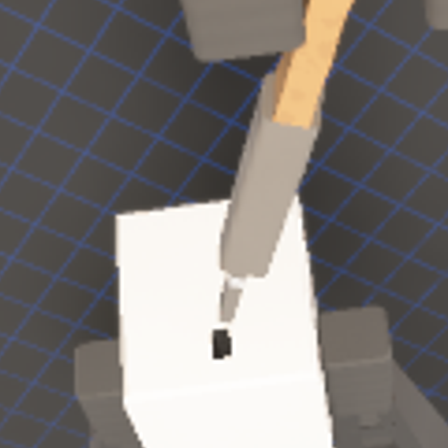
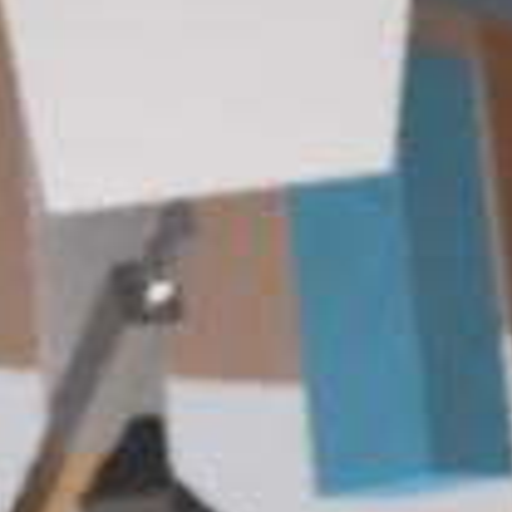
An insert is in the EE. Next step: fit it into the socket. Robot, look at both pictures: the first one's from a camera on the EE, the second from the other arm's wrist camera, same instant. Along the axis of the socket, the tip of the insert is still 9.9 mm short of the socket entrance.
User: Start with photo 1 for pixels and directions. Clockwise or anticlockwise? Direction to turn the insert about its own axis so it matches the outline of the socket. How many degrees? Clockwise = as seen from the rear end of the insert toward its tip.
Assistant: Hard to tell from this view: somewhere between 11° clockwise and 17° anticlockwise. I'd look again from closer, or from another side.
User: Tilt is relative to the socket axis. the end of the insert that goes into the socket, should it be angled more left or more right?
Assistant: right
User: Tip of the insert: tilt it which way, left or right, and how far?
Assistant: 17° to the right
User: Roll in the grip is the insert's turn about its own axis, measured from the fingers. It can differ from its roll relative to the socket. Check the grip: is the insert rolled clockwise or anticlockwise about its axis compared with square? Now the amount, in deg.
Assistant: Unclear from this view: probably between 12° clockwise and 16° anticlockwise. A closer look or another angle would help.
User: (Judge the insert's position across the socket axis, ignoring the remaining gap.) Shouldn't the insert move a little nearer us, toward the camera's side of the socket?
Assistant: No
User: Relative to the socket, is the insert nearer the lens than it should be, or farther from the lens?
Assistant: Nearer
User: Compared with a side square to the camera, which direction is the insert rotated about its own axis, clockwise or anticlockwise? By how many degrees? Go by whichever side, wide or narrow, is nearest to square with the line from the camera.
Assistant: Unclear from this view: somewhere between 14° clockwise and 21° anticlockwise. A closer look or another angle would help.
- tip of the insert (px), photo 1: [225, 310]
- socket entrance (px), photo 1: [221, 343]
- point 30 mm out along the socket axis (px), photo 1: [180, 205]
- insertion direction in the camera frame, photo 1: [0.10, 0.47, 0.88]
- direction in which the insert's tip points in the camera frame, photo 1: [-0.20, 0.50, 0.84]
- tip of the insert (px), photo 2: [184, 215]
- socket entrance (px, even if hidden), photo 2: [201, 124]
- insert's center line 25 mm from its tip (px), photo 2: [112, 363]
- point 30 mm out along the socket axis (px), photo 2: [214, 318]
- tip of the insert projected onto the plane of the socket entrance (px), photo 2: [177, 143]
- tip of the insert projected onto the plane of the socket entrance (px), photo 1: [237, 351]
